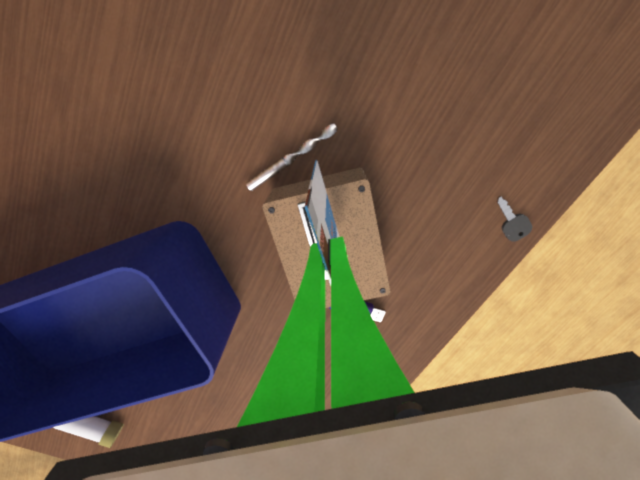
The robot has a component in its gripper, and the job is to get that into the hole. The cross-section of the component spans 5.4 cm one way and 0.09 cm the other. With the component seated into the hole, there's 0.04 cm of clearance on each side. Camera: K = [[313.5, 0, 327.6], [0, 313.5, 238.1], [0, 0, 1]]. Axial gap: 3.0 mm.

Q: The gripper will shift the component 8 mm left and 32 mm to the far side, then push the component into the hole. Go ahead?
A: Yes. It's already straight, so go ahead.
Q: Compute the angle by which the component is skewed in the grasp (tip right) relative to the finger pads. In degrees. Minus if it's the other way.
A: 1
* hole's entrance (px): (314, 243)
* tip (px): (328, 201)
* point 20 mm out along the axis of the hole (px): (312, 257)
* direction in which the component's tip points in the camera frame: [0.01, -0.42, 0.91]
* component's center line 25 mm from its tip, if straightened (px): (328, 215)
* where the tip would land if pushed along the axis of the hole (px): (328, 200)
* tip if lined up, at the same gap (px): (313, 245)
